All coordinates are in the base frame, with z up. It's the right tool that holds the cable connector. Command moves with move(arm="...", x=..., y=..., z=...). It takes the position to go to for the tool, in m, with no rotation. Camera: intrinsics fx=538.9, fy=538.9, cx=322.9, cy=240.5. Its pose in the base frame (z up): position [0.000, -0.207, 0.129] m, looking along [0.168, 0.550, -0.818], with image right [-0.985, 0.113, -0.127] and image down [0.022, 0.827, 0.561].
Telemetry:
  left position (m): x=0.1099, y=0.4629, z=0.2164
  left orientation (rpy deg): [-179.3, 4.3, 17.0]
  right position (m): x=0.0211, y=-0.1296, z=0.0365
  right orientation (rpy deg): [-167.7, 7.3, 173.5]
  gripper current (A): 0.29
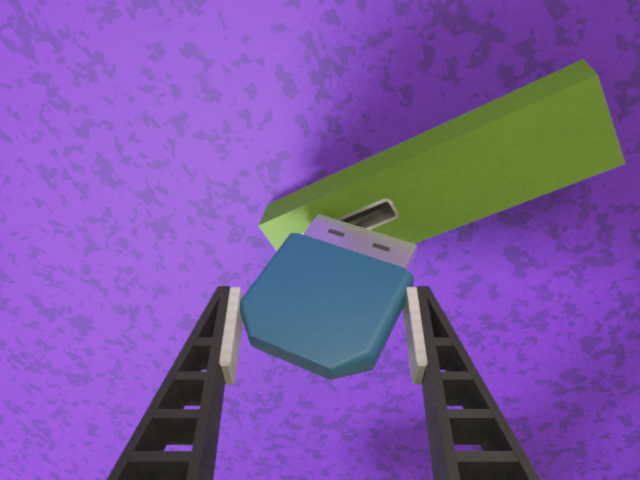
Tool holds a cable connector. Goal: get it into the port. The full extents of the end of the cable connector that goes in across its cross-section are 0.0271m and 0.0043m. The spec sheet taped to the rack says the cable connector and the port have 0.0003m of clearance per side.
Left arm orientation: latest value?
[-179.3, 4.3, 17.0]
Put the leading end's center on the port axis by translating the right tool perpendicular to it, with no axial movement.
move(arm="right", x=0.0271, y=-0.1284, z=0.0365)
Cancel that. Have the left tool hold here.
move(arm="left", x=0.1099, y=0.4629, z=0.2164)
